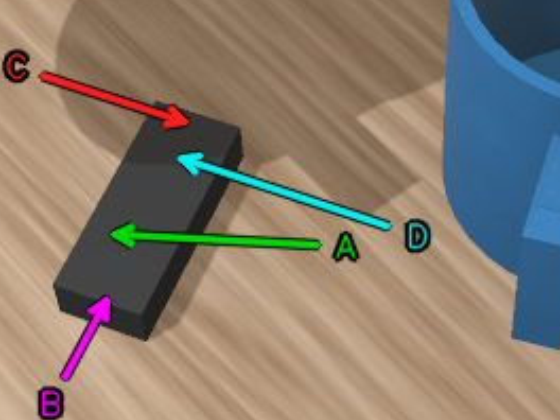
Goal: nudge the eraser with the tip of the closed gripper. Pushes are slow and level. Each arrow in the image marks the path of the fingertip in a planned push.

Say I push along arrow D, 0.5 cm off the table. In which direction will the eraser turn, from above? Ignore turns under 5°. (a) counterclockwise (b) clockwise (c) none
a
